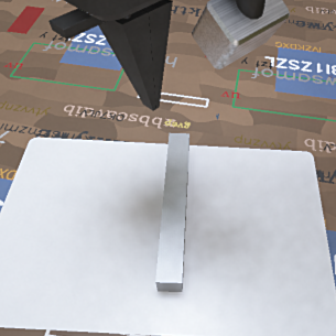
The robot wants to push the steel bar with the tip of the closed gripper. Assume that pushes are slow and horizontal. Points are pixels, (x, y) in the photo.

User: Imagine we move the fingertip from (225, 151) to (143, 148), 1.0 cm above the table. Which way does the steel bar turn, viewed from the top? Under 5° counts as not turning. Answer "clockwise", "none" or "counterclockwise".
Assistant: counterclockwise
